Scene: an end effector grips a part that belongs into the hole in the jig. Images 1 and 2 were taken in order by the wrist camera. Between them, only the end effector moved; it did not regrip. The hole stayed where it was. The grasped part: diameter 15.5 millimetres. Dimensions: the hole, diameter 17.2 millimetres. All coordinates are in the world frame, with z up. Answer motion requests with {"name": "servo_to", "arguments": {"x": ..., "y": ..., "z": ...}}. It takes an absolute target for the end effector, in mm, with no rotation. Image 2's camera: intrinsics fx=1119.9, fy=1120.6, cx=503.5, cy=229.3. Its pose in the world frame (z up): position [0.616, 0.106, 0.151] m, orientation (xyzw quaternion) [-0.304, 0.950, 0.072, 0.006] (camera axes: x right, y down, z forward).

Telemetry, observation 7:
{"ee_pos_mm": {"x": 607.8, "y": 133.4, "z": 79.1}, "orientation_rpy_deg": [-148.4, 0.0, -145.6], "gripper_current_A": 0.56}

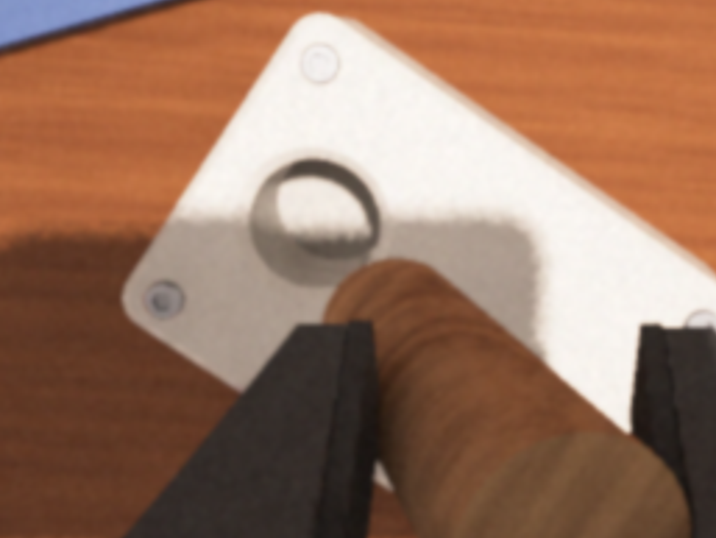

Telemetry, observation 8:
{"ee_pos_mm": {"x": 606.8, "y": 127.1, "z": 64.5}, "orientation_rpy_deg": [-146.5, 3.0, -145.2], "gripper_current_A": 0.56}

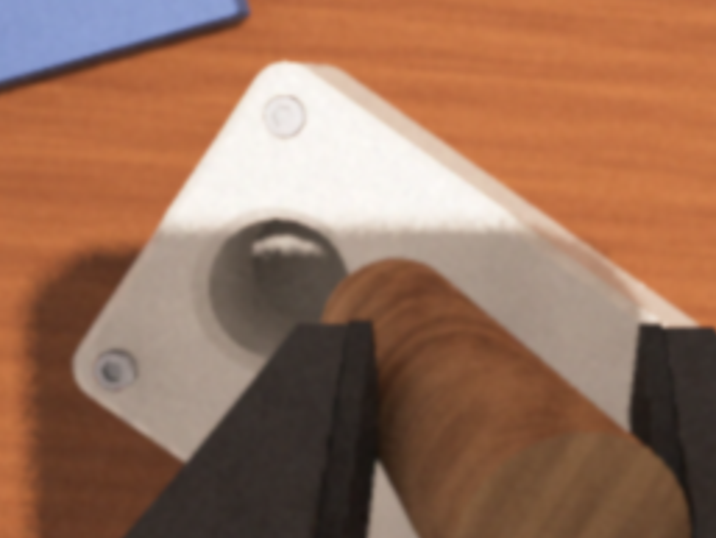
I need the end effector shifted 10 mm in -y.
{"name": "servo_to", "arguments": {"x": 606.8, "y": 117.1, "z": 64.5}}
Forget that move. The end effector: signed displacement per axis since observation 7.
{"x": -1.0, "y": -6.3, "z": -14.6}
